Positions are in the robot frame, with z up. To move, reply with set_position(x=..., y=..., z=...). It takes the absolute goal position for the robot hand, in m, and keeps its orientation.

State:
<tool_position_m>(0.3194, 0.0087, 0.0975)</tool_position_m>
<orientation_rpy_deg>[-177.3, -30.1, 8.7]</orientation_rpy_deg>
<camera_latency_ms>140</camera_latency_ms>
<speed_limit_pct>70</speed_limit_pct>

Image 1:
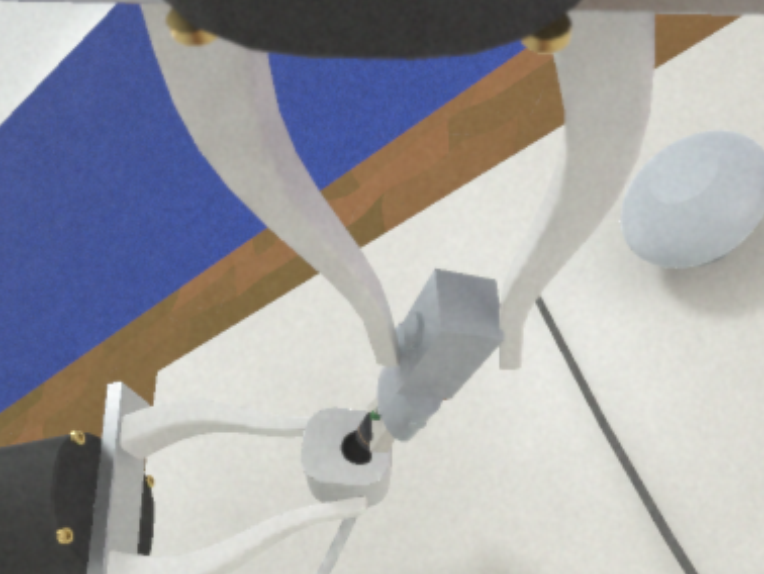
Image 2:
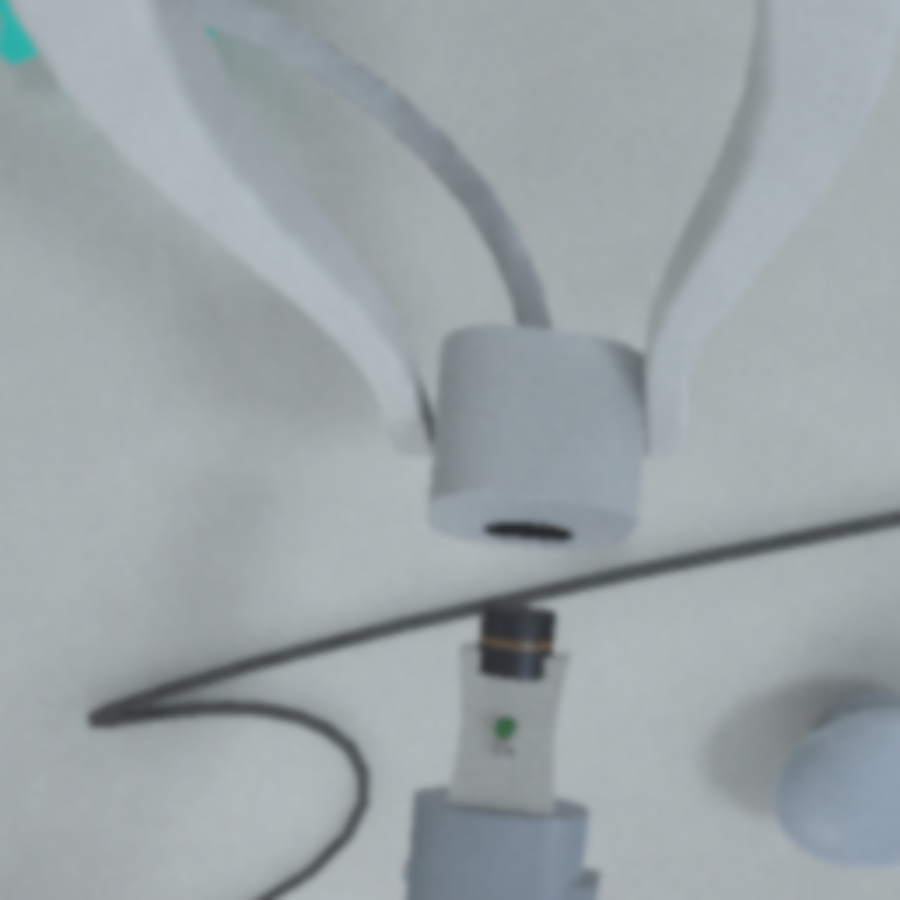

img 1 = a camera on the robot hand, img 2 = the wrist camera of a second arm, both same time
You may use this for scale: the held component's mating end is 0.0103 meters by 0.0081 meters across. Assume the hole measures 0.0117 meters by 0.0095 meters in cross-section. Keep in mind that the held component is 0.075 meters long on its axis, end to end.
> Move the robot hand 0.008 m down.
set_position(x=0.3194, y=0.0087, z=0.0895)
